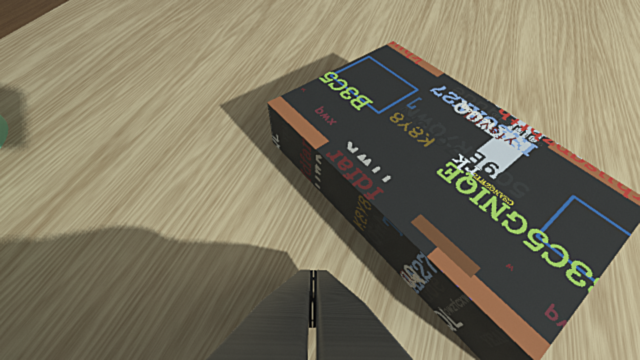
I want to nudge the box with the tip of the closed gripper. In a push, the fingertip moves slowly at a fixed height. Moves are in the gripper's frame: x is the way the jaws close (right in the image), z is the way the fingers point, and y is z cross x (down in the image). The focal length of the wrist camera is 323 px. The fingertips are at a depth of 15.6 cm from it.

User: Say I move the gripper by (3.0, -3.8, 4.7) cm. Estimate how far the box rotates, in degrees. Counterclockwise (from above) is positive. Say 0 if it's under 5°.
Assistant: -11

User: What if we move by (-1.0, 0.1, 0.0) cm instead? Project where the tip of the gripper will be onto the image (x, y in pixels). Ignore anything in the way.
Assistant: (293, 286)

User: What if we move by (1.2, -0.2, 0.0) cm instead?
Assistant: (339, 281)

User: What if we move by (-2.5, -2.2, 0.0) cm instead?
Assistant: (259, 241)
